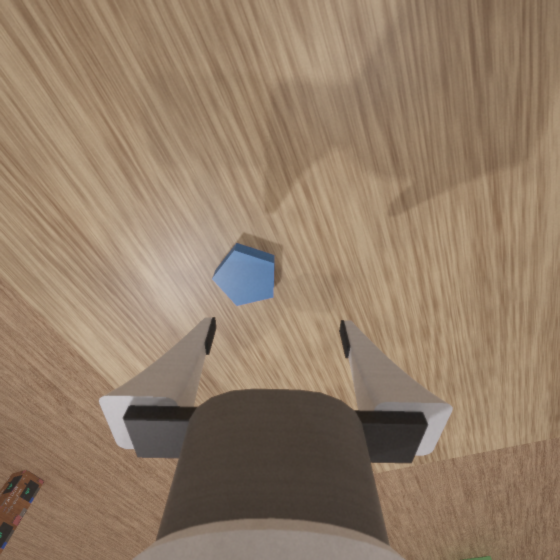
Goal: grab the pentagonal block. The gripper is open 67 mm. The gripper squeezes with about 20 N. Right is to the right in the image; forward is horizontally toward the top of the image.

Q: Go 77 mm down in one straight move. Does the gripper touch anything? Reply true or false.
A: true
